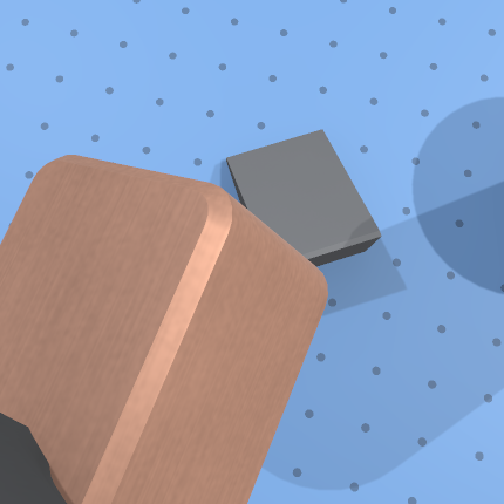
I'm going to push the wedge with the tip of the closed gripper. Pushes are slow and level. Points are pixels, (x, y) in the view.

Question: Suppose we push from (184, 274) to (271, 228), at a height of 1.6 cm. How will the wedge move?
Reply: It slides along with almost no turn.
